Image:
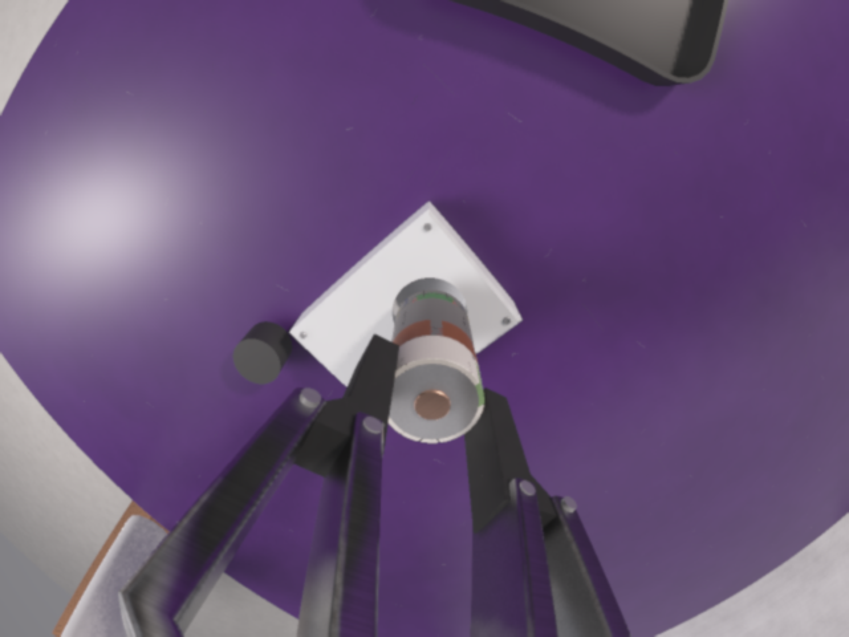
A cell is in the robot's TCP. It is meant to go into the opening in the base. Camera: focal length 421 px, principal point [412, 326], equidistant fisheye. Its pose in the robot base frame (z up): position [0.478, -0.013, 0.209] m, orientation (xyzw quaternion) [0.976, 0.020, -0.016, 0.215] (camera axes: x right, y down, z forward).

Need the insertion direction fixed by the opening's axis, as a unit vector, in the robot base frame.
[0.00, 0.00, -1.00]

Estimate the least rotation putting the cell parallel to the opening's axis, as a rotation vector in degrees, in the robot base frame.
[0, 0, 0]

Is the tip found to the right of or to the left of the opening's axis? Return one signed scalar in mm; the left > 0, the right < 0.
-1.1

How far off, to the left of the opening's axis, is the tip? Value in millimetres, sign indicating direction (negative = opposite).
-1.1

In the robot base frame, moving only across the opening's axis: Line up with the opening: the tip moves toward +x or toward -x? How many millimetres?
-x, 1.1 mm
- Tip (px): [432, 324]
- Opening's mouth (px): [429, 313]
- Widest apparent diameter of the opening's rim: 75 px
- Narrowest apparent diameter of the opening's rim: 69 px
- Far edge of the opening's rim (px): [429, 346]
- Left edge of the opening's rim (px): [391, 313]
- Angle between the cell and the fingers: 0.1°
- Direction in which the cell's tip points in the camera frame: [0.04, -0.42, 0.91]
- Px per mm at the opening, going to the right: 2.1
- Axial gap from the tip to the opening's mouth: 11.4 mm
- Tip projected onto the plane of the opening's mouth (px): [431, 314]
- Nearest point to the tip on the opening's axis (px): [429, 323]
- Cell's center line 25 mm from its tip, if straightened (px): [432, 350]
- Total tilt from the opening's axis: 0.1°
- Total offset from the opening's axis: 1.2 mm
